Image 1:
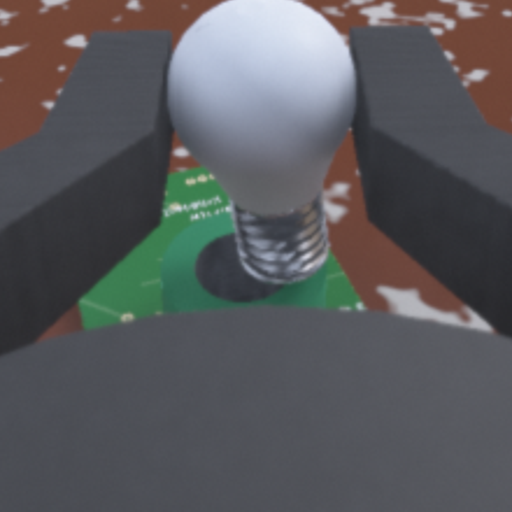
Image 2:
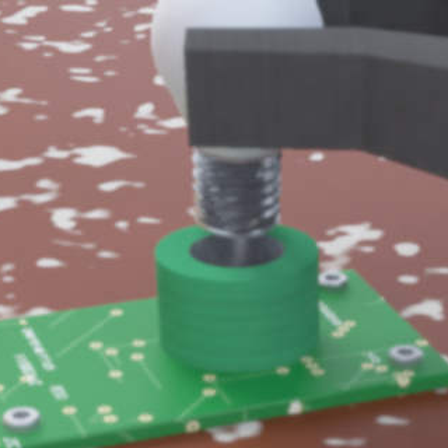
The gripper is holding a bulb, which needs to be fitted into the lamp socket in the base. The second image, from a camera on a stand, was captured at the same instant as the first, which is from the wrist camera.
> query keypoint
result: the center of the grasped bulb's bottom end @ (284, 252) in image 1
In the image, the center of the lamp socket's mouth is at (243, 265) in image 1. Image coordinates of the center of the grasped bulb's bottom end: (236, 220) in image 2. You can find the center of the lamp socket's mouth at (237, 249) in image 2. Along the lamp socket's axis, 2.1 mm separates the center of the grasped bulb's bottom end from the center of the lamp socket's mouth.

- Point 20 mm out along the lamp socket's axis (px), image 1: (239, 139)
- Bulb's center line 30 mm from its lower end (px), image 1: (257, 58)
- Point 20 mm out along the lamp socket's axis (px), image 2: (232, 105)
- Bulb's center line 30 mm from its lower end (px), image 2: (238, 8)
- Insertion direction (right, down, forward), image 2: [-0.04, 0.87, 0.49]
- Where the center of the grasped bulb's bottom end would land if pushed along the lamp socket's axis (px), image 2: (237, 234)
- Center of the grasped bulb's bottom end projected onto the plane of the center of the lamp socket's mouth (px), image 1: (284, 264)

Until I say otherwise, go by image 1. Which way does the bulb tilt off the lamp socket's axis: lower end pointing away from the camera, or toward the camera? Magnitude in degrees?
Away, 2°

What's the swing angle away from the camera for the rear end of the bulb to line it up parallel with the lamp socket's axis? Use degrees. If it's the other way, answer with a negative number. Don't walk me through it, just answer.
2

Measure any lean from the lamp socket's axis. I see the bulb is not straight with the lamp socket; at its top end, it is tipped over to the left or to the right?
It is tipped to the left.

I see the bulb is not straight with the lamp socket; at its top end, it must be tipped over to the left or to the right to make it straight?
It must be tipped to the right.

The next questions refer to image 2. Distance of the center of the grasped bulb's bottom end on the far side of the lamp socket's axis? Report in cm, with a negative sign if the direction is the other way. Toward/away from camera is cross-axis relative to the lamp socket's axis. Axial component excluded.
0.54

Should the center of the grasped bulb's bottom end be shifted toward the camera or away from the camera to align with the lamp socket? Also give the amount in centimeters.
Toward, 0.54 cm

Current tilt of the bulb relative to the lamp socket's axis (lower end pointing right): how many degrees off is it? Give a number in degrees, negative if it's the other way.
-2

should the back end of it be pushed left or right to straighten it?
left
